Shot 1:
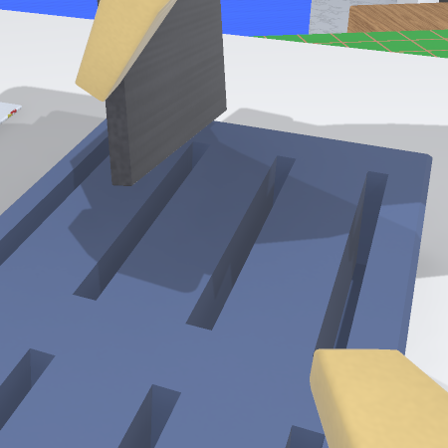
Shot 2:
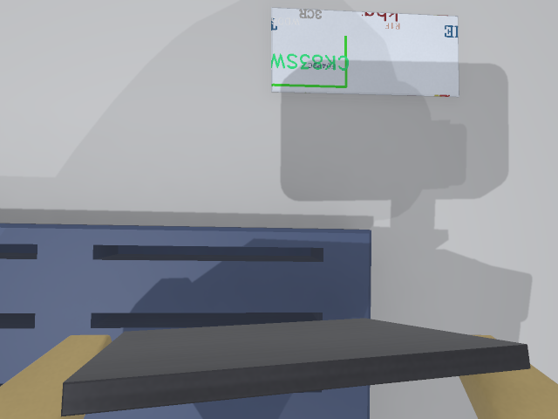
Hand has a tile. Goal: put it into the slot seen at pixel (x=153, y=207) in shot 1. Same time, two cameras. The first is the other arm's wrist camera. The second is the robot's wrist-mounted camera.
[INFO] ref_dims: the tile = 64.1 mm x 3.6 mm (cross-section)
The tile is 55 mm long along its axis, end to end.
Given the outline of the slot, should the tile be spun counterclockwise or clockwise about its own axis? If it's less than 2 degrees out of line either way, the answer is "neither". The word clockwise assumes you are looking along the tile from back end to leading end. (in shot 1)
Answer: neither
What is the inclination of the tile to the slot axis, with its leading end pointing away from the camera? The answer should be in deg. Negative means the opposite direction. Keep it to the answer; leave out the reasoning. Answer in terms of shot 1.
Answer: -11
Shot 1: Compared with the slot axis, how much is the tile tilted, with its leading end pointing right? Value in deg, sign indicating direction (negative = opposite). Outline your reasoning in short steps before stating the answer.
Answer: Leading end at (179, 141)
20 mm back along its center line: (172, 42)
If it were straight, that would be at (182, 46)
The difference has a component of 10.2 px left
At about 5.22 px/mm, that's 10.2 / 5.22 = 2.0 mm
Its back end leans asin(2.0 / 20) = 6° that way, so its leading end points right
So: 6
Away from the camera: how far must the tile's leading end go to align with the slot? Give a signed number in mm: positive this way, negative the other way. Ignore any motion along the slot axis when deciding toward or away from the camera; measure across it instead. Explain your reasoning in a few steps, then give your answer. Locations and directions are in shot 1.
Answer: Shot 1: leading end at (179, 141), slot at (153, 207)
Shot 2: leading end at (254, 331), slot at (209, 320)
Let g be the gap along the axis, d the offset away from shot 1's camera, and s the offset to the right in shot 1
s ≈ 4.6 mm
In shot 1 it looks 13.0 mm out along the axis: 0.88 g + 0.48 d - 0.01 s = 13.0
In shot 2 it looks 11.9 mm across the axis (right is positive): 0.8 d + 0.59 s = 11.9
Solving: g = 8.6 mm, d = 11.5 mm
So: -11.5
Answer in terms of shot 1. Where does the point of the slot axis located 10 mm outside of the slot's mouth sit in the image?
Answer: (154, 159)
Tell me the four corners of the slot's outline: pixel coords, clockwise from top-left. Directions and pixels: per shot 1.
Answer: (193, 141), (210, 144), (96, 300), (72, 294)
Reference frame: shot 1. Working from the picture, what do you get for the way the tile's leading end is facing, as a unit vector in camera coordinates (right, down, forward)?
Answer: [0.09, 0.98, 0.15]
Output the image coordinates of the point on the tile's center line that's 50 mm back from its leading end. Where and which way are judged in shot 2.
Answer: (318, 367)
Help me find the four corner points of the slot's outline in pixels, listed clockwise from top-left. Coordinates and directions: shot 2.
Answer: (91, 313), (322, 312), (322, 326), (90, 328)
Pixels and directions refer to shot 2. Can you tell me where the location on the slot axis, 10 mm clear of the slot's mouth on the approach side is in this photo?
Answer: (206, 329)
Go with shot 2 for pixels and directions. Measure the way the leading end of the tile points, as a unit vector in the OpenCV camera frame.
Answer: [-0.25, 0.18, 0.95]
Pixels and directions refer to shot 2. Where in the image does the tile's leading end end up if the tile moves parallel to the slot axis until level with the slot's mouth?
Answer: (253, 323)
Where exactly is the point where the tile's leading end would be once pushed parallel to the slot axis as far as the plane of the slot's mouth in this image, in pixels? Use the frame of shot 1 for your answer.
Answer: (177, 181)
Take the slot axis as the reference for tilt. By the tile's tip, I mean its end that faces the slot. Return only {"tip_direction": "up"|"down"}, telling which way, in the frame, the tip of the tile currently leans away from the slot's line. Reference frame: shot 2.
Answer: {"tip_direction": "down"}
